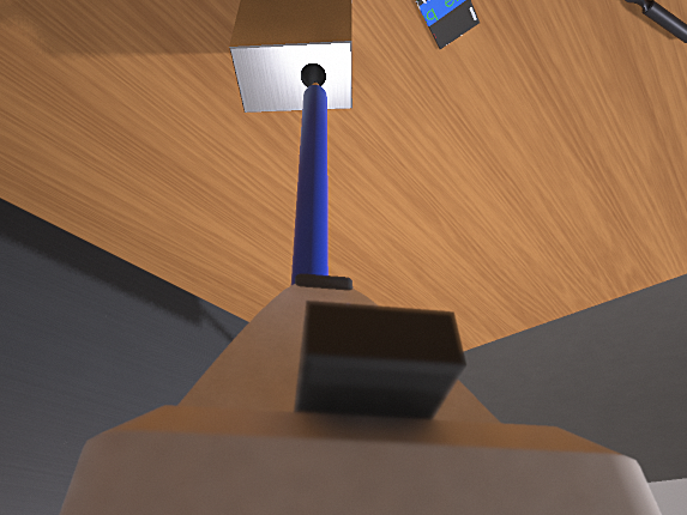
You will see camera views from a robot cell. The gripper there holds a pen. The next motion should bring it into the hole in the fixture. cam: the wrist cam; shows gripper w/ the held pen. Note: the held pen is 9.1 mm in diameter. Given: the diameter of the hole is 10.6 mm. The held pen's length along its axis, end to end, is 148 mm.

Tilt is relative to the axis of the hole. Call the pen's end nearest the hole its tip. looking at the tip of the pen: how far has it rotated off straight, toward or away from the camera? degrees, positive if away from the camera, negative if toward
+9°
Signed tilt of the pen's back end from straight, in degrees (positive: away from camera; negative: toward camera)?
-9°
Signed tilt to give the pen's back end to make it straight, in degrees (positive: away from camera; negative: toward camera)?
+9°
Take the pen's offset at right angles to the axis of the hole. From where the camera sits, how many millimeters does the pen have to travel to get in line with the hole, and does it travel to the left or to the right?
1 mm, to the left
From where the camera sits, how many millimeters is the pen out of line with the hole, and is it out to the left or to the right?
1 mm, to the right
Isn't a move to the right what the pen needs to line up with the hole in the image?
No
